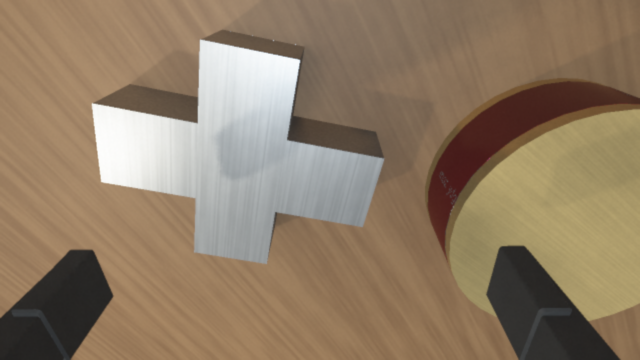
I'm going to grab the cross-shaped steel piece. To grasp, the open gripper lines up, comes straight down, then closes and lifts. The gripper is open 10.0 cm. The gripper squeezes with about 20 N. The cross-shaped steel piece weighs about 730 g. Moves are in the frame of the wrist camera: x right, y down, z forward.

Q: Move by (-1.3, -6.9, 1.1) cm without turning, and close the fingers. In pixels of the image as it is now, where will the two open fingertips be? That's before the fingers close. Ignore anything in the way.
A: (82, 29) and (426, 19)

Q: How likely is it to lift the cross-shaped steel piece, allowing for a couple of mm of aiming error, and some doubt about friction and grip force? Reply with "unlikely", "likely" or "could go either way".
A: could go either way

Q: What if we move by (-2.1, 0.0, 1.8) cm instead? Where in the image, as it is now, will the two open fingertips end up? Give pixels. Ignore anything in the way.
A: (71, 258) and (393, 256)

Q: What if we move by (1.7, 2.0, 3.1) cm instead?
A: (208, 307) and (498, 306)

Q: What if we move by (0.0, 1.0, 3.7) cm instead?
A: (165, 273) and (441, 271)
